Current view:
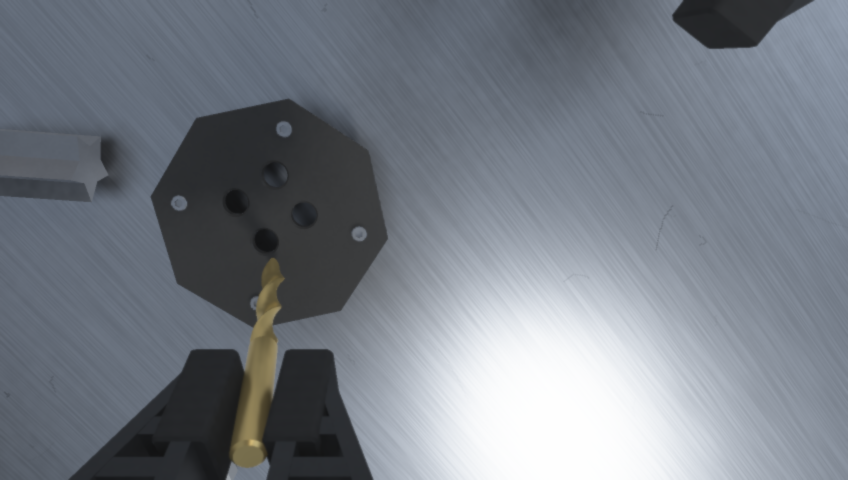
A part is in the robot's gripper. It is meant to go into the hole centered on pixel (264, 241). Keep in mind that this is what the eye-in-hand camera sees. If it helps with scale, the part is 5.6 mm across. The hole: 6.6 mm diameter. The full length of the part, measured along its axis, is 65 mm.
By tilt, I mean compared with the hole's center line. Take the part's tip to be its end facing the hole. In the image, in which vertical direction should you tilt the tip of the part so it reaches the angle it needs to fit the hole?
Down

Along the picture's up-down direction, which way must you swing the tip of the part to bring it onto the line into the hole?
Downward

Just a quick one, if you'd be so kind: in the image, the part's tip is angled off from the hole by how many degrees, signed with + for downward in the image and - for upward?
-12.7°

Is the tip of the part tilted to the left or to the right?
The tip is tilted to the left.

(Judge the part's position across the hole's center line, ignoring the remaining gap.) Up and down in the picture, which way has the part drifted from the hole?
Down

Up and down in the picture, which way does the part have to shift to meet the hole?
Up

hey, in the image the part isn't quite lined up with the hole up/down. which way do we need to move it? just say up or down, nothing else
up

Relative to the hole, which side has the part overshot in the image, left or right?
Right
